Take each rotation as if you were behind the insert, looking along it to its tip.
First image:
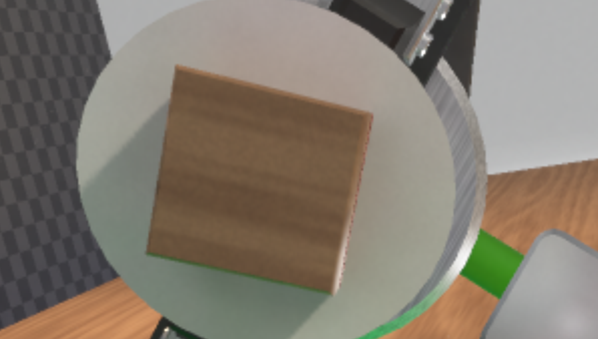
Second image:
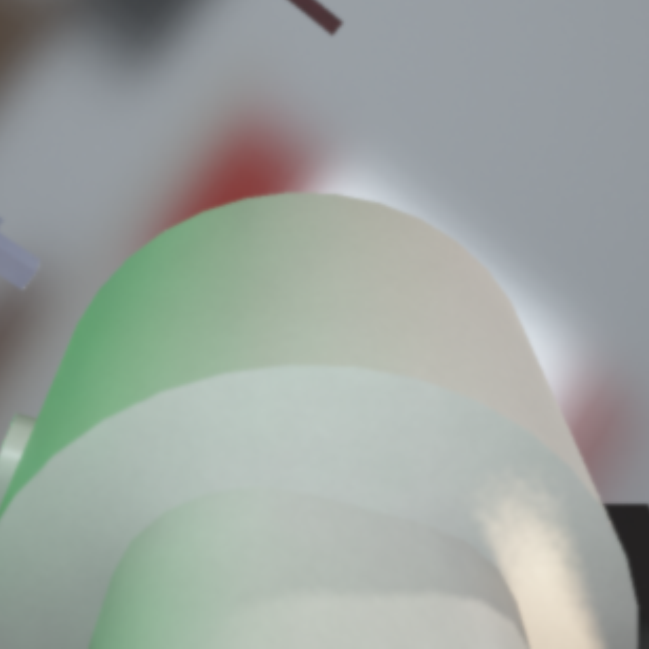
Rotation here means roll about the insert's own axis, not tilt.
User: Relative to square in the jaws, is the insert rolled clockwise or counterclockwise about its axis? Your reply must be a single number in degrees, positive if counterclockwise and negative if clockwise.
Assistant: -17.8
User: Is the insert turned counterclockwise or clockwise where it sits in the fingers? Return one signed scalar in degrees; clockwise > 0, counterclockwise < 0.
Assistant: 17.8
